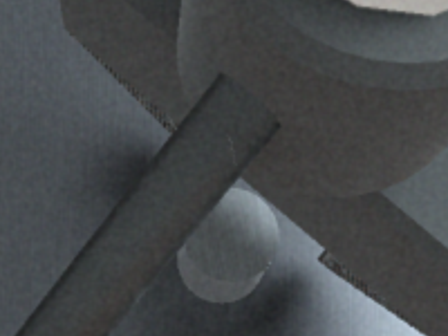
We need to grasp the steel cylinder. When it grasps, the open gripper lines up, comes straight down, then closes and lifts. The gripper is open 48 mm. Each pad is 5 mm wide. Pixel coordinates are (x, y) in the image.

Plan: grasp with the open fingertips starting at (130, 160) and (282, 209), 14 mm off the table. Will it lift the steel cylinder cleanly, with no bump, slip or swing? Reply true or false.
false
